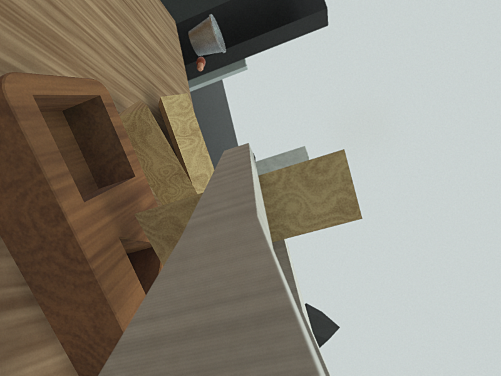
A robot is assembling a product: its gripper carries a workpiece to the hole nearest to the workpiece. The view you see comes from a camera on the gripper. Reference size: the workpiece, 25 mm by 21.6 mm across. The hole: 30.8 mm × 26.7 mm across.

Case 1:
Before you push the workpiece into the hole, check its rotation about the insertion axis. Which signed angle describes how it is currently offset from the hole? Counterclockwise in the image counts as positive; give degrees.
+8°

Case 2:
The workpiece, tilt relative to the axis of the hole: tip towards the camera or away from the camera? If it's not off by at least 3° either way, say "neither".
neither

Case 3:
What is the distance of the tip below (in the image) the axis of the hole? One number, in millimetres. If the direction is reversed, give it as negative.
-10.3

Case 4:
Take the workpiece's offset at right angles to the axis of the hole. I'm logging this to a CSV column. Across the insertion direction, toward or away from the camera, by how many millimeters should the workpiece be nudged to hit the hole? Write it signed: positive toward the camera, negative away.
-5.1

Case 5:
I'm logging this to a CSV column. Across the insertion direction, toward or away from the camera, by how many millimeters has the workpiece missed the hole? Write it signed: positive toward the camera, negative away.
5.1

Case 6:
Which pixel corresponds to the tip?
(157, 232)

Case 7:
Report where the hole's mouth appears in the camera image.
(147, 262)

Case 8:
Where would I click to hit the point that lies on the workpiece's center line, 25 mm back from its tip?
(217, 215)

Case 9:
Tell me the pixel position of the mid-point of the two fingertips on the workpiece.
(253, 183)

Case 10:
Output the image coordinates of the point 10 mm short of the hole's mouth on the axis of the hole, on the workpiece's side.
(169, 256)

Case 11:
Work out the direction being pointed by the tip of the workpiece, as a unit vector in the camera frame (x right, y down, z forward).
[-0.94, 0.28, 0.21]

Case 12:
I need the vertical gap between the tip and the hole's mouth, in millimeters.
10.1

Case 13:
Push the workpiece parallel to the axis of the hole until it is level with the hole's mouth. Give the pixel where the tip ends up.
(134, 239)
